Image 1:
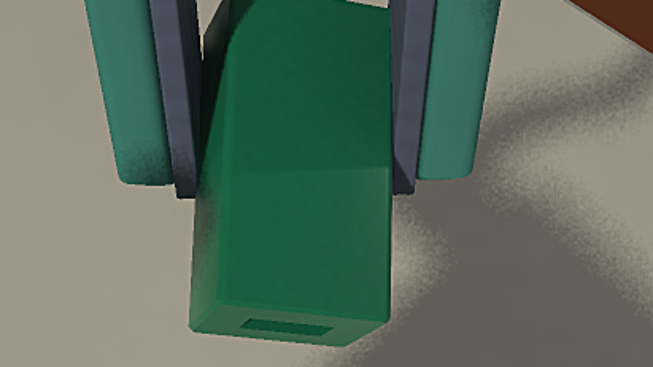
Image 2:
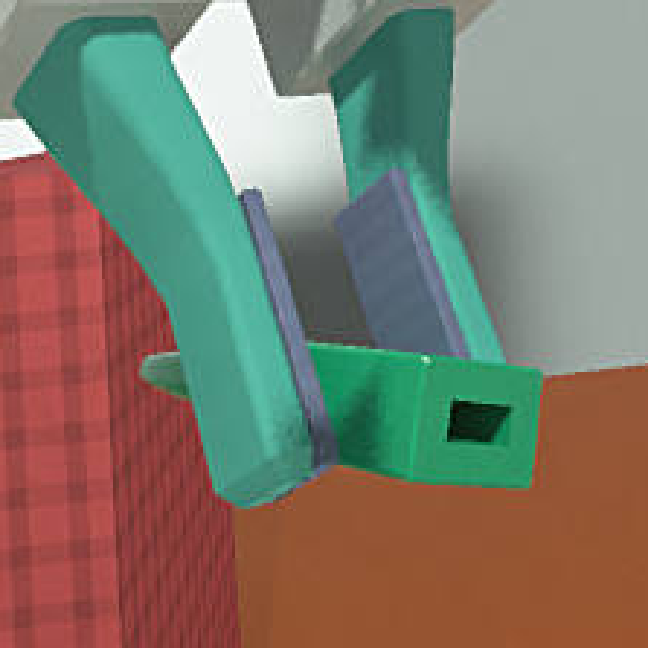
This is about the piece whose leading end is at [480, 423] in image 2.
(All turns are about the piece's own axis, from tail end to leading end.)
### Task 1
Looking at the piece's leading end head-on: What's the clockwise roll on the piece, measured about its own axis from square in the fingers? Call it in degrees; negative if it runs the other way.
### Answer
+18

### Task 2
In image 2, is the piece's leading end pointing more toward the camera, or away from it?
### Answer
toward

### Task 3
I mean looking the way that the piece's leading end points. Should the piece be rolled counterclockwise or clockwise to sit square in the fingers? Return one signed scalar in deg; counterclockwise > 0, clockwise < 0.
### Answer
-18

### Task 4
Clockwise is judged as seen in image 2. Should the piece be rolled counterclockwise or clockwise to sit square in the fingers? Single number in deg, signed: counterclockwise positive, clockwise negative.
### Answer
+18

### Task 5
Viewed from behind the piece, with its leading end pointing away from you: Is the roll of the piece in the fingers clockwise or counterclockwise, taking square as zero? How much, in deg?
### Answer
counterclockwise, 18°
